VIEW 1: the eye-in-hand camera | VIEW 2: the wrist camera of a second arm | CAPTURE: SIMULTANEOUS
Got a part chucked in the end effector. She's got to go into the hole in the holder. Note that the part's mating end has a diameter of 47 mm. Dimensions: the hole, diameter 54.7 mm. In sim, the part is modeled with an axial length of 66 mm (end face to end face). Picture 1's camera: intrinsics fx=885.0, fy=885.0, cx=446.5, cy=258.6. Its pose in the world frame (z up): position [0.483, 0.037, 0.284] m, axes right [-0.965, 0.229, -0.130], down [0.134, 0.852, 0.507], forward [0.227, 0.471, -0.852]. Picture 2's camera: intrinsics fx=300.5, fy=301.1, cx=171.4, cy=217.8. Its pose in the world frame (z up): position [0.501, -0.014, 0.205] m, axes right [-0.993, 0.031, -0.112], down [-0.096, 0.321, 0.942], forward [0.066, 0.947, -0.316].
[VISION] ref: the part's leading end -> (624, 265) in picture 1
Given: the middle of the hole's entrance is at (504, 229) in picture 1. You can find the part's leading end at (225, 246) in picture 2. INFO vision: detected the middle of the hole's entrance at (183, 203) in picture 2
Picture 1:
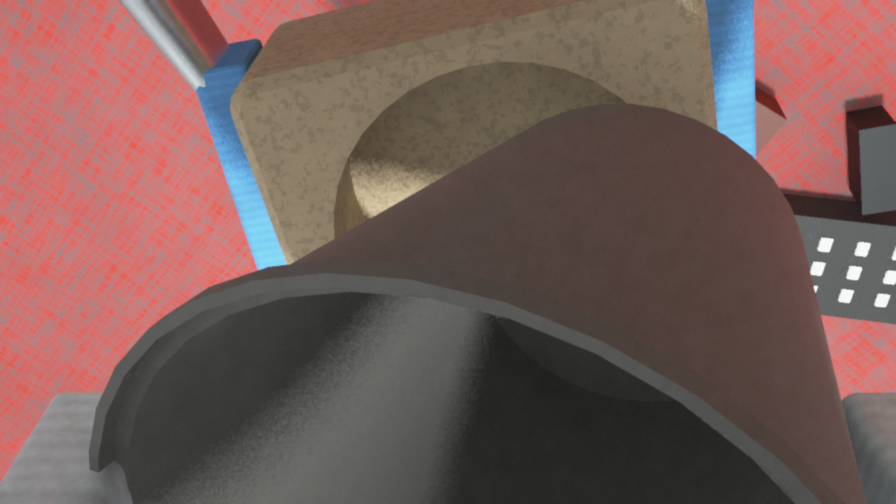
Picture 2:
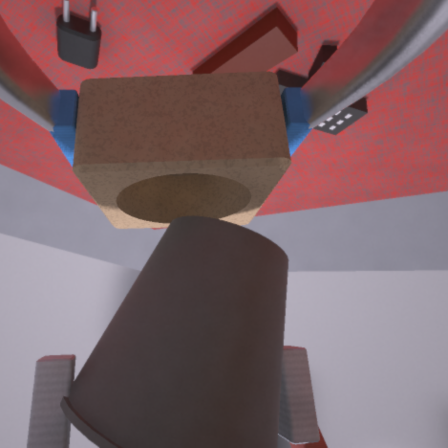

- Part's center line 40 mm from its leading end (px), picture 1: (540, 447)
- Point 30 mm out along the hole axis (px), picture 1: (518, 334)
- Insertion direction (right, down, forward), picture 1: [0.00, -0.49, 0.87]
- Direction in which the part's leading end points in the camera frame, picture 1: [0.38, -0.47, 0.80]
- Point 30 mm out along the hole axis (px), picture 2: (185, 277)
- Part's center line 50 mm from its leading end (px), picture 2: (181, 381)
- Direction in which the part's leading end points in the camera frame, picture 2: [0.35, -0.87, 0.35]
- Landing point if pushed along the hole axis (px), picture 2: (222, 202)
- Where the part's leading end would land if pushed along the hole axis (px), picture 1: (604, 207)
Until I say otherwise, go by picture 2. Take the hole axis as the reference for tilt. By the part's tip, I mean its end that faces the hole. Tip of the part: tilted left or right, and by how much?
Right by 21.4°
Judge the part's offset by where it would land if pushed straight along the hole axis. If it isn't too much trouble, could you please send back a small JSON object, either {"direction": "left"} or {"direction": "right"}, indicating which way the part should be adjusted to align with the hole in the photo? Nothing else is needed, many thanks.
{"direction": "left"}
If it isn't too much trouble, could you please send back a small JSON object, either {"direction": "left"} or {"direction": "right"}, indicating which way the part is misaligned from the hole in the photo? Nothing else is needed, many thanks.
{"direction": "right"}
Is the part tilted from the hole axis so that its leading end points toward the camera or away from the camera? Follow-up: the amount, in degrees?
Away, 6.3°
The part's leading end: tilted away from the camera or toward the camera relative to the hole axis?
Away
